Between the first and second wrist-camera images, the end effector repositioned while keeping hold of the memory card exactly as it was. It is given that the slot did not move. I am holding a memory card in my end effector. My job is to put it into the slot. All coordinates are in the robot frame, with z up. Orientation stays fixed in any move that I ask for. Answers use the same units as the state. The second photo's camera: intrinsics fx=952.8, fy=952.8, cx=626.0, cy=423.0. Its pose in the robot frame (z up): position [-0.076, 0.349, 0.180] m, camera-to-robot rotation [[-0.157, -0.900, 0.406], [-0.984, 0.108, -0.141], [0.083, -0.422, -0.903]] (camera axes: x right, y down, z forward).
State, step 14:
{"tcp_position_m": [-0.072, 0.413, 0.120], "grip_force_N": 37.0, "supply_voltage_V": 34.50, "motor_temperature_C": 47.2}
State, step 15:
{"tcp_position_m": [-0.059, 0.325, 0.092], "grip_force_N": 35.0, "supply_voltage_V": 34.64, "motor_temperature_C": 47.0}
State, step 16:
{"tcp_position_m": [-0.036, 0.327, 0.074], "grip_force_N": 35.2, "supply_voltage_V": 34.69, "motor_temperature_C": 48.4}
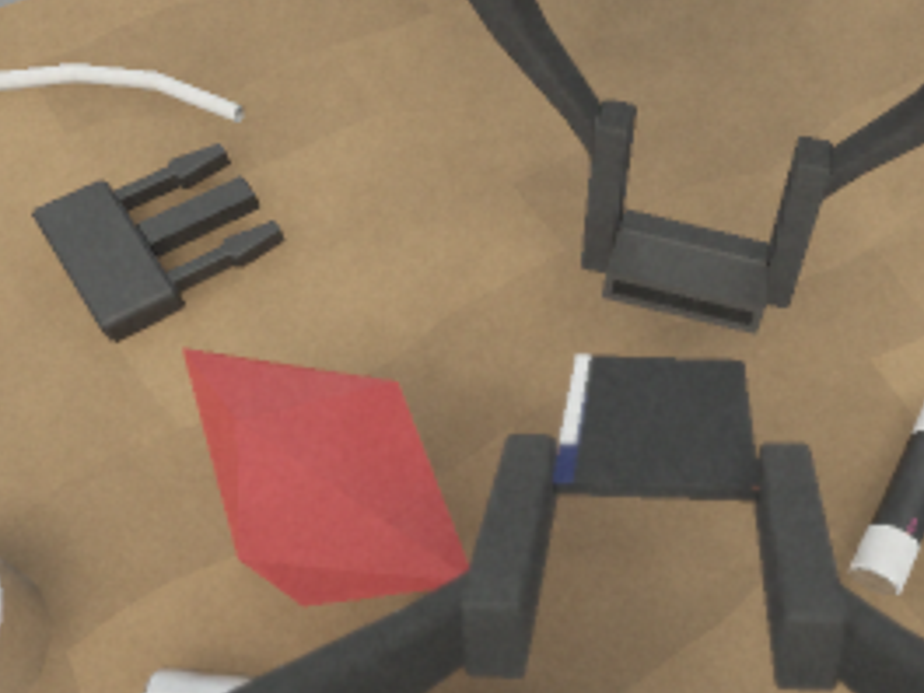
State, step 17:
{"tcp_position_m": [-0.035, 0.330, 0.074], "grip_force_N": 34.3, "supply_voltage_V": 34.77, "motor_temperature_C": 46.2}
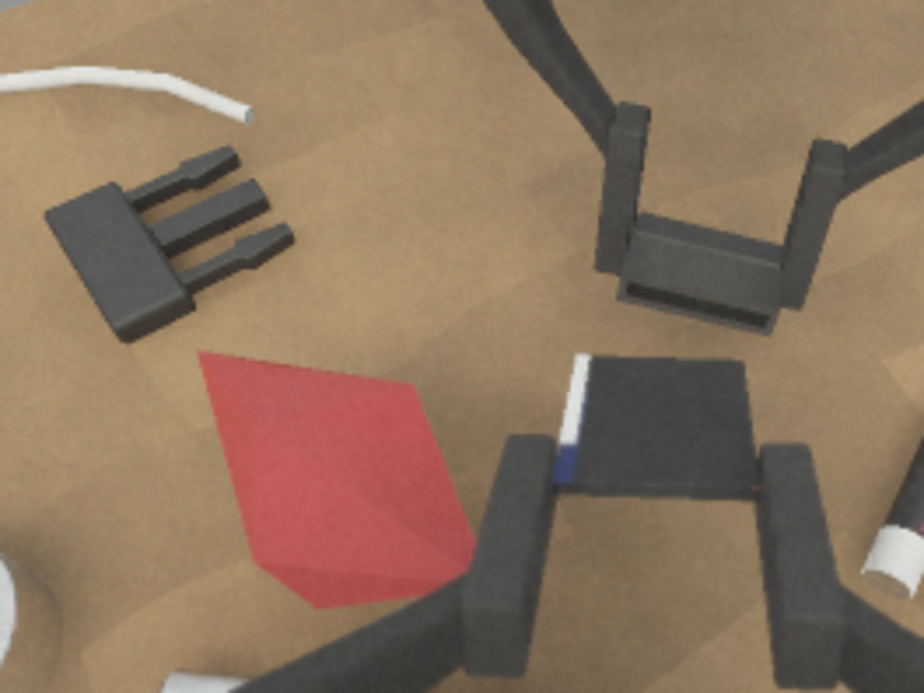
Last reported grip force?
34.3 N
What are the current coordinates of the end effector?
[-0.035, 0.330, 0.074]
